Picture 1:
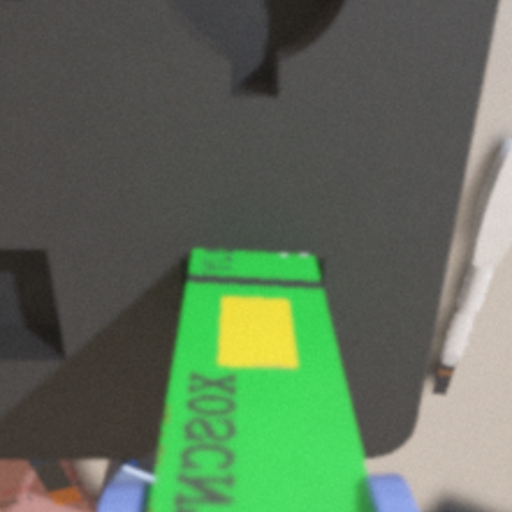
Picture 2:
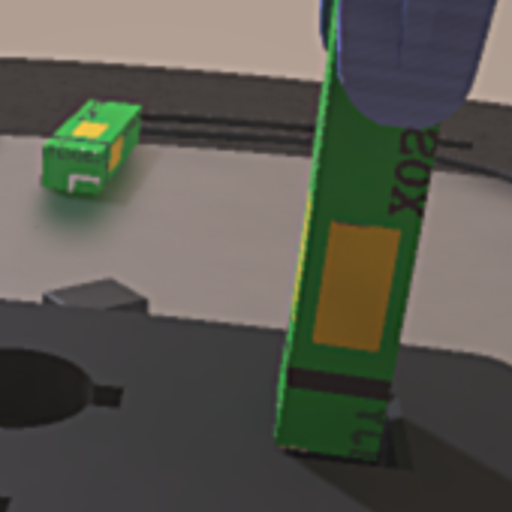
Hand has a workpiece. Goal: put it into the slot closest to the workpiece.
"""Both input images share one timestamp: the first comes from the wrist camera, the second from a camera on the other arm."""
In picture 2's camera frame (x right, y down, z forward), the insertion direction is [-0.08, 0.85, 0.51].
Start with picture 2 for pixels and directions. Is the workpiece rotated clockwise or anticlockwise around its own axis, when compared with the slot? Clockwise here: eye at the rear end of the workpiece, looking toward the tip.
clockwise
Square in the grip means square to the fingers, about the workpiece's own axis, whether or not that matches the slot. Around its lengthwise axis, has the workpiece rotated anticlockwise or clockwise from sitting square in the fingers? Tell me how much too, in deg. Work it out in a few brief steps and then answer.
Across its tip, its midline runs from (277, 414) to (373, 427)
Square in the fingers, that would run from (277, 416) to (373, 425)
So it's rolled about 5° clockwise
So: 5 deg clockwise
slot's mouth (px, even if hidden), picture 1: (252, 308)
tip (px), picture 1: (251, 293)
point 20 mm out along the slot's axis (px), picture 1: (253, 362)
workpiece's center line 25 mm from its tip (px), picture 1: (253, 361)
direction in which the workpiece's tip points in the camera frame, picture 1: [-0.02, -0.55, 0.83]
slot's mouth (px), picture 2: (344, 423)
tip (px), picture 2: (325, 420)
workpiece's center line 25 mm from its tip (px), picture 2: (348, 287)
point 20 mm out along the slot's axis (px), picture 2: (364, 318)
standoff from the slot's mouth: 0.1 mm
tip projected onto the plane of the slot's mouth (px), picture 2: (325, 421)
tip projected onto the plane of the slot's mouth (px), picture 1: (251, 292)
